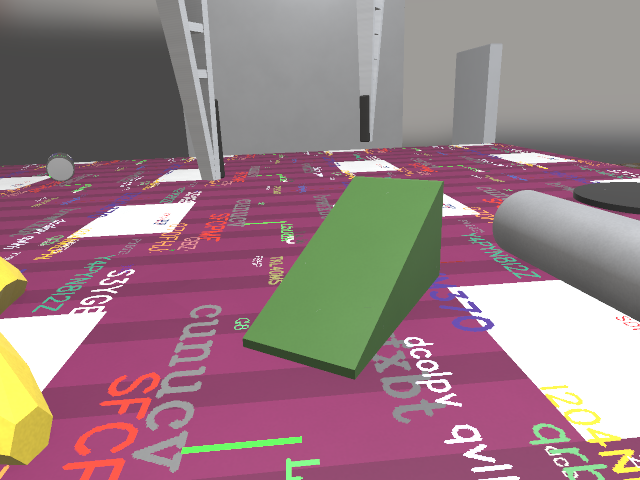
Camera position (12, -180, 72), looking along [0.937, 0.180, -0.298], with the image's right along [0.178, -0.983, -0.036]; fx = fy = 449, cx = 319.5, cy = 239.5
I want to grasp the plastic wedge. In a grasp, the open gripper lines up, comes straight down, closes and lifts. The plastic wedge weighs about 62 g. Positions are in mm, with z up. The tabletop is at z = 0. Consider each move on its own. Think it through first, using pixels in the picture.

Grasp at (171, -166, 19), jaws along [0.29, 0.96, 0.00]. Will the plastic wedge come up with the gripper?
Open fingertips: (246, 232) and (521, 265)
Their height above the table: 19 mm
Way in: clear.
The fingers overlap it by 8 mm from their tips.
Width at the pads: 37 mm
Once gripped, the pads press on it head-on.
Weight: about 62 g
Center of mass: (369, 260), 2 mm horizontally from the middle of where it's gripped
The pads can hold that.
Answer: Yes.

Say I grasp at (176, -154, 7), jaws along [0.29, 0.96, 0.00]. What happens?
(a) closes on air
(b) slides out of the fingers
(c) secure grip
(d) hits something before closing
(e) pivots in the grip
Open fingertips: (226, 254) and (476, 292)
Their height above the table: 7 mm
Way in: clear.
The fingers overlap it by 21 mm from their tips.
Width at the pads: 37 mm
Once gripped, the pads press on it head-on.
Weight: about 62 g
Center of mass: (369, 260), 1 mm horizontally from the middle of where it's gripped
The pads can hold that.
Answer: c

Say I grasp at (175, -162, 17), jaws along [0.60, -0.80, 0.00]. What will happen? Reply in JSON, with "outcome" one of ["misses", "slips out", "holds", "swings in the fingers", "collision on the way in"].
Open fingertips: (215, 277) and (459, 228)
Their height above the table: 17 mm
Way in: clear.
The fingers overlap it by 23 mm from their tips.
They meet a corner or a slope.
That's too steep for friction to hold.
Answer: {"outcome": "slips out"}

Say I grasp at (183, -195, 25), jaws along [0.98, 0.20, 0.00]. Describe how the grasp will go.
Open fingertips: (412, 194) and (498, 274)
Their height above the table: 25 mm
Way in: clear.
The fingers overlap it by 14 mm from their tips.
They meet a corner or a slope.
That's too steep for friction to hold.
Answer: It slips out as the fingers close.

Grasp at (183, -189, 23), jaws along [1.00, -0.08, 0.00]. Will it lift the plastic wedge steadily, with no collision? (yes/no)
Open fingertips: (420, 282) and (430, 199)
Their height above the table: 23 mm
Way in: clear.
The fingers overlap it by 17 mm from their tips.
They meet a corner or a slope.
That's too steep for friction to hold.
Answer: no

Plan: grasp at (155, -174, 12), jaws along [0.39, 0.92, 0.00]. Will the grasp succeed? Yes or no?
Open fingertips: (262, 257) and (560, 318)
Their height above the table: 12 mm
Way in: clear.
The fingers overlap it by 10 mm from their tips.
Width at the pads: 39 mm
Once gripped, the pads press on it about 10° from head-on.
Weight: about 62 g
Center of mass: (369, 260), 14 mm horizontally from the middle of where it's gripped
The pads can hold that.
Answer: Yes
